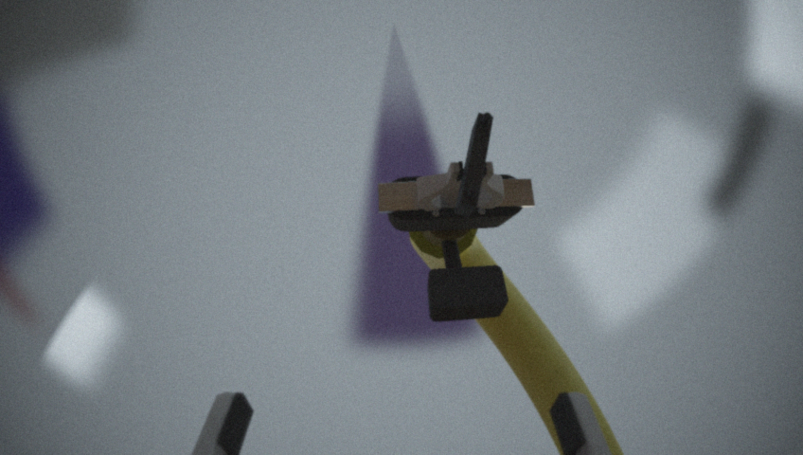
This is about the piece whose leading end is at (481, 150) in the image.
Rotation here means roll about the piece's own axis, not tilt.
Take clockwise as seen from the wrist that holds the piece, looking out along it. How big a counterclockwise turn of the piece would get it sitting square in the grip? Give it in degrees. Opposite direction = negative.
-17
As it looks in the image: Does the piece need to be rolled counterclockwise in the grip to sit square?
yes
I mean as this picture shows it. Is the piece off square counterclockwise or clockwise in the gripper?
clockwise
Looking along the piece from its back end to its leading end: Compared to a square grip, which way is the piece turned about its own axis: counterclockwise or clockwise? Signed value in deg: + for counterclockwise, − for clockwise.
17
